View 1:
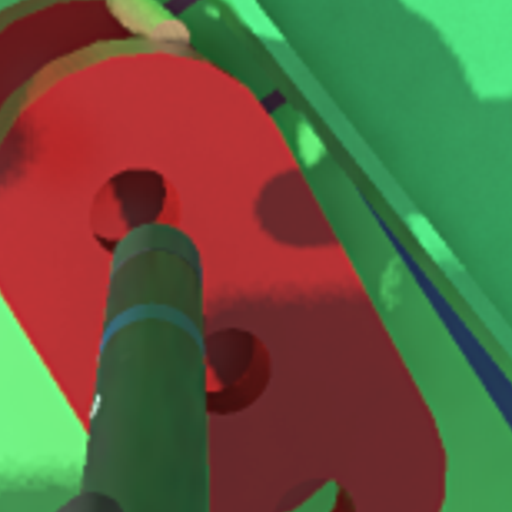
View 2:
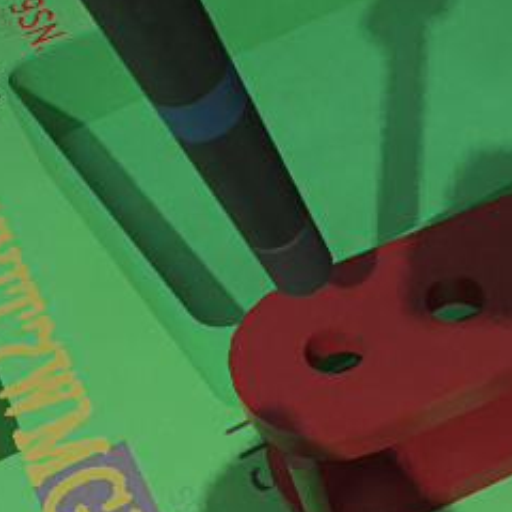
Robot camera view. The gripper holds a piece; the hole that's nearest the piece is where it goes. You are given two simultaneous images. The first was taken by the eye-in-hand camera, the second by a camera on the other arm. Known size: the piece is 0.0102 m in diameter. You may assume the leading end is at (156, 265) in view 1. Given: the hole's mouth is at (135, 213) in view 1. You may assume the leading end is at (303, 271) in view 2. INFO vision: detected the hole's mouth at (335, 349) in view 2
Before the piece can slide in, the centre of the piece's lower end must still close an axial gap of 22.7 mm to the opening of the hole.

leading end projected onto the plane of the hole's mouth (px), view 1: (110, 206)
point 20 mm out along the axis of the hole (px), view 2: (316, 269)
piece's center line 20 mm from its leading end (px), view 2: (258, 194)
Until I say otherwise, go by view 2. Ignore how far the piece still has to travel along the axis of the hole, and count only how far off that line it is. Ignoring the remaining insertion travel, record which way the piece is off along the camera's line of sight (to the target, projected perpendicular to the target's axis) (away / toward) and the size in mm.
Toward, 2.7 mm
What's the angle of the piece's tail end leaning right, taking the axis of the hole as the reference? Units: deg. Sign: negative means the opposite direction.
-10
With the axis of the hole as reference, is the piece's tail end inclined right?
no
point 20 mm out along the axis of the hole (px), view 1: (177, 265)
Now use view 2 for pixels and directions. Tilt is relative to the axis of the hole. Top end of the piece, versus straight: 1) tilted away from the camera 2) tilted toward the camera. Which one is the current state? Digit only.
2
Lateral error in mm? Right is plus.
-2.1 mm
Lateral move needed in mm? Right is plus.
2.1 mm
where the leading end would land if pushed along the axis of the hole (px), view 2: (327, 362)
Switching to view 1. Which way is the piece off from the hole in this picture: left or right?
left
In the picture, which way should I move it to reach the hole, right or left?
right
